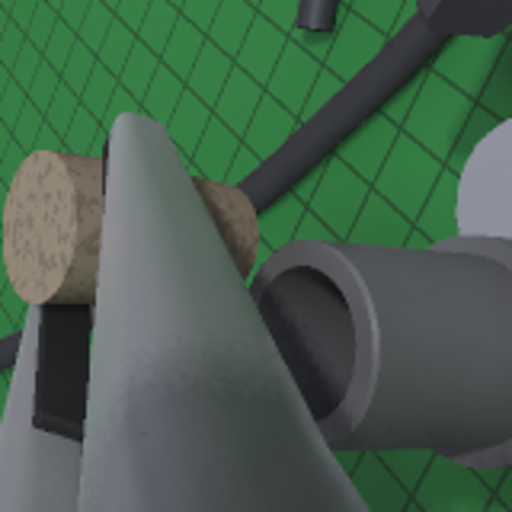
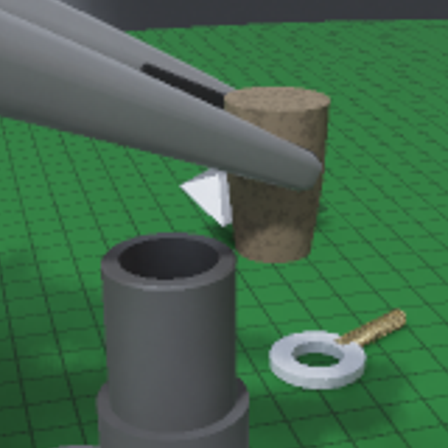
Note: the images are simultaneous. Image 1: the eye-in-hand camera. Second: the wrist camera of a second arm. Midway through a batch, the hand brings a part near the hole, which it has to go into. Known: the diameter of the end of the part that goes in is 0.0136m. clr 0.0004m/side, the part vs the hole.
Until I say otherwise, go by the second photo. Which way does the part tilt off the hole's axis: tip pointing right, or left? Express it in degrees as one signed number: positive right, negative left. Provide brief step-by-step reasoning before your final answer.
Tip at (273, 248)
20 mm back along its center line: (276, 114)
If it were straight, that would be at (276, 115)
The difference has a component of 0.1 px right
At about 7.33 px/mm, that's 0.1 / 7.33 = 0.0 mm
Its back end leans asin(0.0 / 20) = 0° that way
Answer: 0
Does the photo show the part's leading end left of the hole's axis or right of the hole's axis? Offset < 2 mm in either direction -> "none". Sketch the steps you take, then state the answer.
Tip at (273, 248), hole at (168, 257)
Gap along the axis ≈ 0.3 mm
Pushed straight in, it lands at (273, 250)
Its miss has a component of 104.6 px right
Scale that way ≈ 7.01 px/mm
Offset = 104.6 / 7.01 = 14.9 mm
Answer: right
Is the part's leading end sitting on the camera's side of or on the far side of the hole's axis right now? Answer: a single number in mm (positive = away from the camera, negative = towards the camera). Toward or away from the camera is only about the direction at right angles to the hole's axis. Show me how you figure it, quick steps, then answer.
The second photo: tip at (273, 248), hole at (168, 257)
The first photo: tip at (225, 237), hole at (301, 343)
Let g be the gap along the axis, d the offset away from the second photo's camera, and s the offset to the right in the second photo
s ≈ 14.9 mm
In the second photo it looks 0.9 mm out along the axis: 0.91 g + 0.41 d - 0.02 s = 0.9
In the first photo it looks -10.3 mm across the axis (down is positive): 0.61 d - 0.79 s = -10.3
Solving: g = 0.2 mm, d = 2.4 mm
Answer: 2.4
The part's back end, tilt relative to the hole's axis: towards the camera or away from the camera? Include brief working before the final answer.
If it were straight, the part would be seen about 66° from end-on
It's seen about 68° from end-on
Its back end leans 68 - 66 = 2° away from the camera, so its tip points towards the camera
Answer: away
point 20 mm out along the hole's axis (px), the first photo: (126, 337)
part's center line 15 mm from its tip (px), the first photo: (102, 230)
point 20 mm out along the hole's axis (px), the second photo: (166, 122)
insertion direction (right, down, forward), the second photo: [-0.03, 0.85, 0.52]
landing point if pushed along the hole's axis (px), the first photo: (228, 237)
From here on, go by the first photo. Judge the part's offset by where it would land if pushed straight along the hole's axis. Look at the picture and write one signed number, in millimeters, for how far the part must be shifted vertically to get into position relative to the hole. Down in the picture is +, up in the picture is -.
+9.7 mm
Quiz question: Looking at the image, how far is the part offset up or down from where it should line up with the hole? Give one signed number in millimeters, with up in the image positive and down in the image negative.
+9.7 mm
